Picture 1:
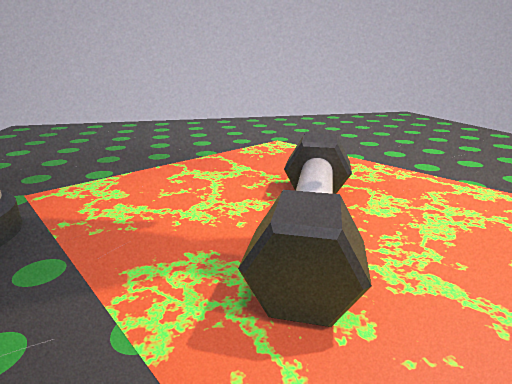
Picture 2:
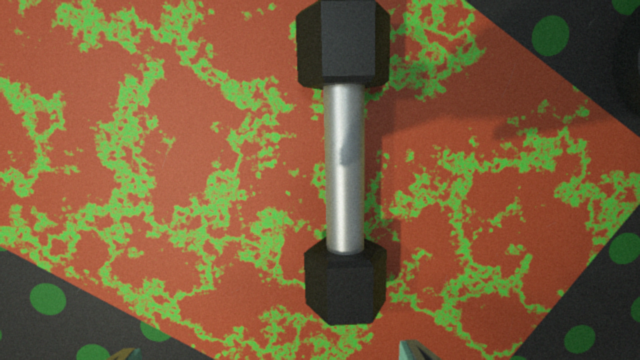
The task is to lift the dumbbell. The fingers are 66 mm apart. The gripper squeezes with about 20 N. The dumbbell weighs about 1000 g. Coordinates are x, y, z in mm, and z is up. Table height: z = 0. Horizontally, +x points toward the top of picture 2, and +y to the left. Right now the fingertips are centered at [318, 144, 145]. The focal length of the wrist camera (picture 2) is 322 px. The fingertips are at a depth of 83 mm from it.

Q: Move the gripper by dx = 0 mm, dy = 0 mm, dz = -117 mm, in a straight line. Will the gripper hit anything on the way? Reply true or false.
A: true
